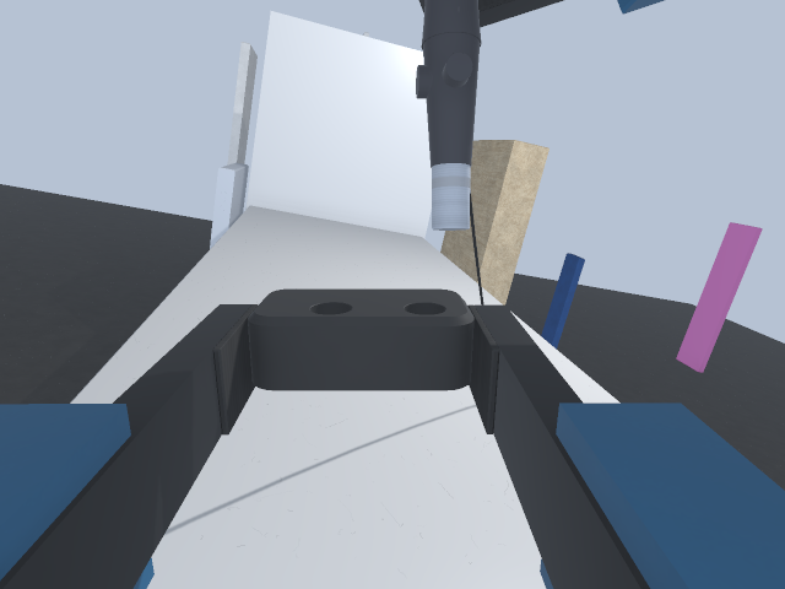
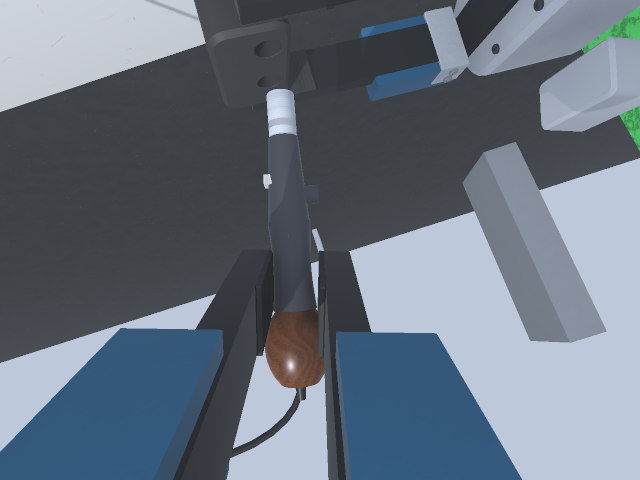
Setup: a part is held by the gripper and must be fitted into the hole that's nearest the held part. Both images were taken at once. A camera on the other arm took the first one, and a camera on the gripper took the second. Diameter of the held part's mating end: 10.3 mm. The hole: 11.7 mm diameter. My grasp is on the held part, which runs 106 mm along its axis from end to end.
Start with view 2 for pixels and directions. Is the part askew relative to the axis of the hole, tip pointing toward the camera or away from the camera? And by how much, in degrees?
Away, 1 degree
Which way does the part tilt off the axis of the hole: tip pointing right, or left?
Right
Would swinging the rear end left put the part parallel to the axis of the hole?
No
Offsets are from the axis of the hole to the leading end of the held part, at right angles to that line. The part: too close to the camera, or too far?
Too close
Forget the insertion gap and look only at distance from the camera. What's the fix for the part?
Move it away from the camera.
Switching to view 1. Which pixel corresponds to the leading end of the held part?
[450, 229]
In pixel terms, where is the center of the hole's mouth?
[424, 308]
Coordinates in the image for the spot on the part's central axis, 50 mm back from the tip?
[451, 39]
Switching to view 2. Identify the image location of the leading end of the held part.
[280, 94]
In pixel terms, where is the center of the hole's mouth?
[268, 49]
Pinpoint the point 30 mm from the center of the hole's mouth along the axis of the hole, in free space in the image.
[288, 120]
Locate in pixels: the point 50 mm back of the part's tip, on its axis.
[289, 226]
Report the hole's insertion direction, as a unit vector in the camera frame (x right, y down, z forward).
[-0.27, -0.96, 0.05]
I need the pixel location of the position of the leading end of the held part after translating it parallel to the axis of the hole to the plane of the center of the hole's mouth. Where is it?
[264, 39]
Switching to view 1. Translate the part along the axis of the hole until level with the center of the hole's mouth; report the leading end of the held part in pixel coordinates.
[447, 306]
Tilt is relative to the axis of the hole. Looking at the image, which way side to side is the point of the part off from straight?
Right
